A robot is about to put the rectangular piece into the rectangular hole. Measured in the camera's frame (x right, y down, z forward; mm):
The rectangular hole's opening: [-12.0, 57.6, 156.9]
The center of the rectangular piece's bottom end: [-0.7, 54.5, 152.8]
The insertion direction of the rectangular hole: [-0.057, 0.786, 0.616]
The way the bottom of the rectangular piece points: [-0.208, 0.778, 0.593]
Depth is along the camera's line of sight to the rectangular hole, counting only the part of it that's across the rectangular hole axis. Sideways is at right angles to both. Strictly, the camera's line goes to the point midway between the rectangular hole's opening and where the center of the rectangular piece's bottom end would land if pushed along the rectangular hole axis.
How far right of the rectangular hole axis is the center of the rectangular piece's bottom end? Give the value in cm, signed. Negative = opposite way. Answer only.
1.1

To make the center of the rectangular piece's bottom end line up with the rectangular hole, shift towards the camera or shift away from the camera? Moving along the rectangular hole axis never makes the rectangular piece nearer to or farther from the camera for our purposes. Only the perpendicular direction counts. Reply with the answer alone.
away

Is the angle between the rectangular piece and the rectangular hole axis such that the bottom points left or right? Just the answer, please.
left

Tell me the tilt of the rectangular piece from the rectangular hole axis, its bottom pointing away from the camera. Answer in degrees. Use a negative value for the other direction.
-0.9
